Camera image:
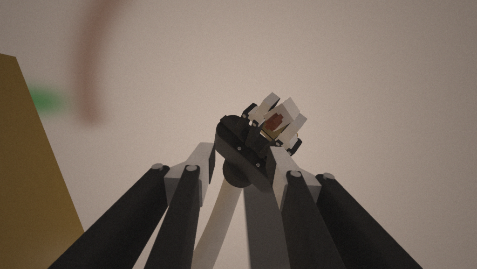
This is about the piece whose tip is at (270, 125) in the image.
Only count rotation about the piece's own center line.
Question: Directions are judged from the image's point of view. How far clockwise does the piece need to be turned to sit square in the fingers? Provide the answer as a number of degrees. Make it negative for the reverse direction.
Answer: -19

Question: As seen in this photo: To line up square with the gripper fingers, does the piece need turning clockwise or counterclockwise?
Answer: Counterclockwise

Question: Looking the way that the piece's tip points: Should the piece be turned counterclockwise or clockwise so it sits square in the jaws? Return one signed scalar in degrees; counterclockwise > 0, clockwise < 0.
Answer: -19
